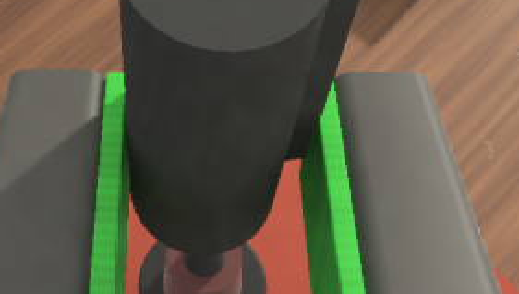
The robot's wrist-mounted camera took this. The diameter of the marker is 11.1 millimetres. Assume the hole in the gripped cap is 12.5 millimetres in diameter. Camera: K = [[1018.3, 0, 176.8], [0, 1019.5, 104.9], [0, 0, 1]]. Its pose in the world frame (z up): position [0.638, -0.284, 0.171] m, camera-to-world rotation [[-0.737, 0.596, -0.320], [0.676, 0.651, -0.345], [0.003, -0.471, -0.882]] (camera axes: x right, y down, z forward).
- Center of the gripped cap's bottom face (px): (202, 187)
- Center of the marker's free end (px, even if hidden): (205, 237)
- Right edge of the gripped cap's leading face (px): (273, 193)
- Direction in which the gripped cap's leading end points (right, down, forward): [-0.02, 0.46, 0.89]
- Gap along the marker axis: 18.5 mm
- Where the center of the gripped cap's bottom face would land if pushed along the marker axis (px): (198, 247)
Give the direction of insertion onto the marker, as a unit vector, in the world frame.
[0.00, 0.00, -1.00]
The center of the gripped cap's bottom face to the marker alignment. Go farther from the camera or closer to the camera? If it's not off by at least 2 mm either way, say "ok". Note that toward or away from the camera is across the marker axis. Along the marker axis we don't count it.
ok
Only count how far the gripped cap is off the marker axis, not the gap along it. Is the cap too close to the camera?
Yes.
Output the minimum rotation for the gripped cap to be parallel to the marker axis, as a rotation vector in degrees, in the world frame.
[1, 0, 0]
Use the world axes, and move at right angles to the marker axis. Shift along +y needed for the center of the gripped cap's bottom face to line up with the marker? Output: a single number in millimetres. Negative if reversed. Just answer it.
-0.3
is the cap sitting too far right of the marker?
no
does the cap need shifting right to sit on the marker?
yes
